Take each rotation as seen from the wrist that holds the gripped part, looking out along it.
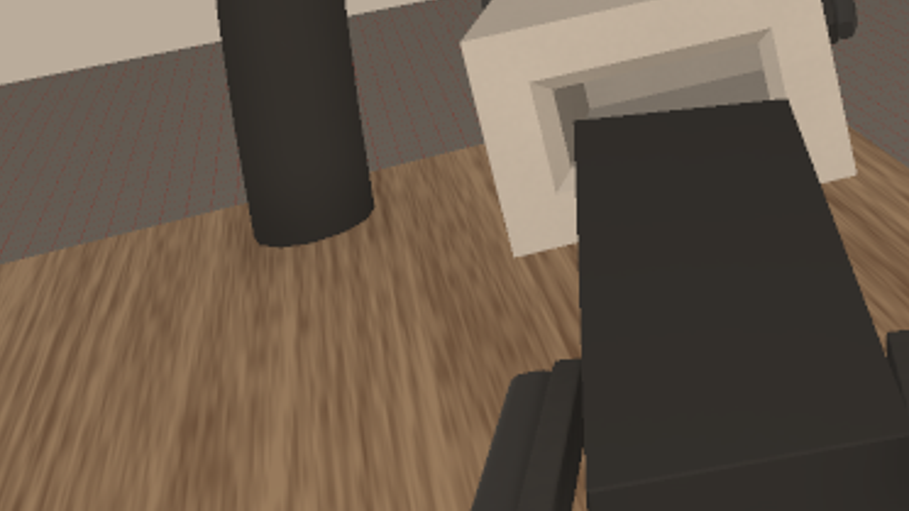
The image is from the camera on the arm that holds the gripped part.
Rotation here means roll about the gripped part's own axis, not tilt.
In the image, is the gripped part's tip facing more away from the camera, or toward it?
Away
